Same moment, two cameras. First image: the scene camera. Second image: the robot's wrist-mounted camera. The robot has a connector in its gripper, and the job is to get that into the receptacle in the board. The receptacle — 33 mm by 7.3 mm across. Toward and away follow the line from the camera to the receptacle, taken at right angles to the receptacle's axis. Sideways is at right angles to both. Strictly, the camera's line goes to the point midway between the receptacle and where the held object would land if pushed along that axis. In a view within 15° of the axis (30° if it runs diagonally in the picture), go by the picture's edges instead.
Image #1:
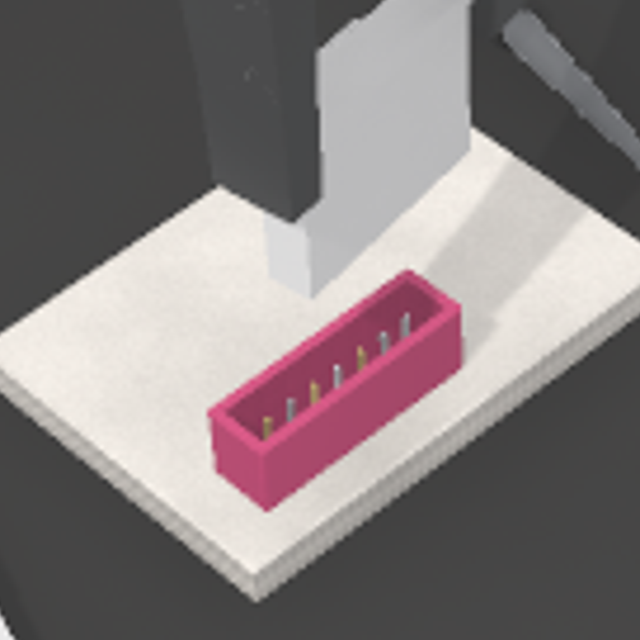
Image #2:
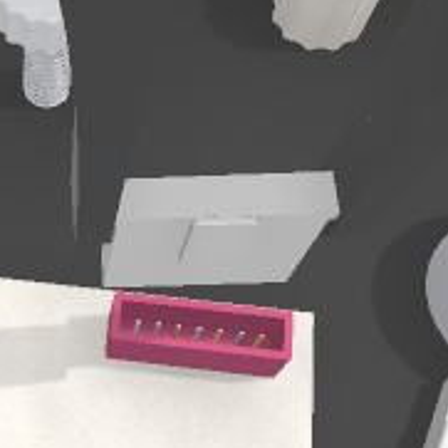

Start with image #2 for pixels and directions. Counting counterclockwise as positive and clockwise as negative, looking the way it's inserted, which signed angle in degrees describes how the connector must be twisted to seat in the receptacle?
-8.9°
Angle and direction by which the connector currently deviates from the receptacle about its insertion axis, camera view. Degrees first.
8.9° counterclockwise
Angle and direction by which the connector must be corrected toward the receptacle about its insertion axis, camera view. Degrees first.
8.9° clockwise
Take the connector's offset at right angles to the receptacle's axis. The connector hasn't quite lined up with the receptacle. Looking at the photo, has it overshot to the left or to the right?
It has overshot to the left.
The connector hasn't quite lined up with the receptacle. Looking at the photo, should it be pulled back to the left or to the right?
It should be pulled back to the right.
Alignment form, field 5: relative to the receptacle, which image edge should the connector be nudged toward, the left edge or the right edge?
Right edge
